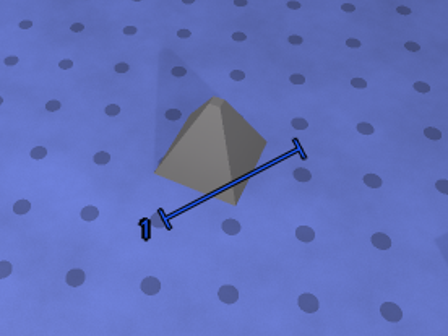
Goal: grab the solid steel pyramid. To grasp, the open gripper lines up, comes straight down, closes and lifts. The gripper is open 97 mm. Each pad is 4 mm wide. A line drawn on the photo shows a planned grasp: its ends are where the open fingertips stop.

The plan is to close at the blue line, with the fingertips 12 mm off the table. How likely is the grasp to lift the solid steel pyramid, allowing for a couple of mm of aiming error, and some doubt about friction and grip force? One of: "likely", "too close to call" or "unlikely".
unlikely
